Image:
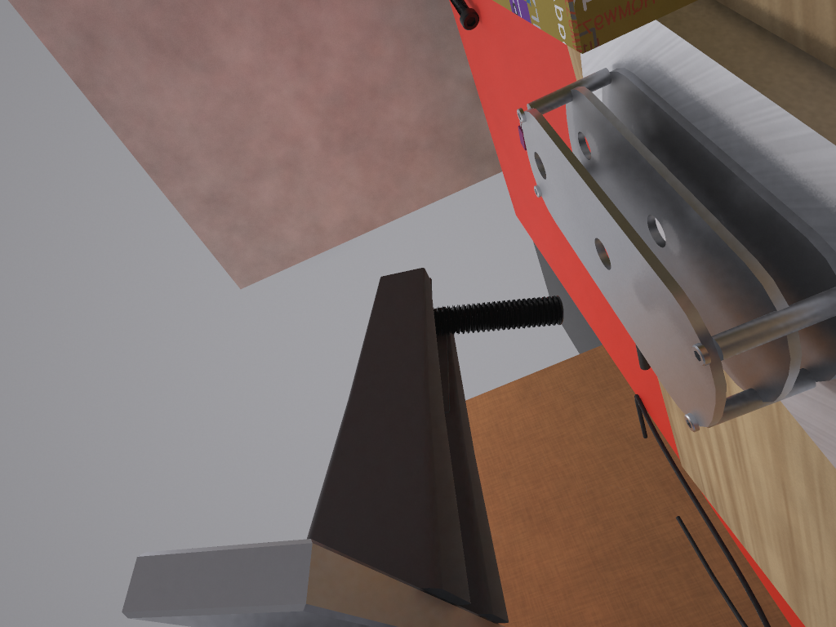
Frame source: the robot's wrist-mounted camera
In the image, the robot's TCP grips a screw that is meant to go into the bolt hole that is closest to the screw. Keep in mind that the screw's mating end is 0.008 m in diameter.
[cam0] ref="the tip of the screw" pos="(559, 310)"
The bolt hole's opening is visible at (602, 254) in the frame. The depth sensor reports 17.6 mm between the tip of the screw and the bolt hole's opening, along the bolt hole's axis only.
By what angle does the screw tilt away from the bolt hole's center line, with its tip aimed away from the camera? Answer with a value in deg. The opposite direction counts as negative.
8
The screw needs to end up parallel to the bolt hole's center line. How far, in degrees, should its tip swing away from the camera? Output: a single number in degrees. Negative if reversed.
-8
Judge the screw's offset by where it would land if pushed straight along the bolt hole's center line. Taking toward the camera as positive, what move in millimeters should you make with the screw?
-7.6 mm
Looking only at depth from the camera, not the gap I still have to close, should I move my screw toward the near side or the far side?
Toward the far side.
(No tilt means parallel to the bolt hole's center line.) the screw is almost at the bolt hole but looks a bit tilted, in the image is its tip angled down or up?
its tip is angled down.
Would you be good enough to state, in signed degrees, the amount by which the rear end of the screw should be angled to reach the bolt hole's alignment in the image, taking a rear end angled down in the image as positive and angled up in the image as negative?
+17°
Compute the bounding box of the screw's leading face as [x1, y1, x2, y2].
[555, 295, 564, 324]
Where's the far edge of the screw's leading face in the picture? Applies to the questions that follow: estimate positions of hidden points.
(555, 310)
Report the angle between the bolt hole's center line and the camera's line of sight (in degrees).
76°
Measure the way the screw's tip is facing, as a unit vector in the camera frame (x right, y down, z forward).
[1.00, -0.09, 0.02]
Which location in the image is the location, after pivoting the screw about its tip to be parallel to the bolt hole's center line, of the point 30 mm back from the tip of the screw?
(453, 354)
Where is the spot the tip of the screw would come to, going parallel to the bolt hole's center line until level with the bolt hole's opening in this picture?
(624, 283)
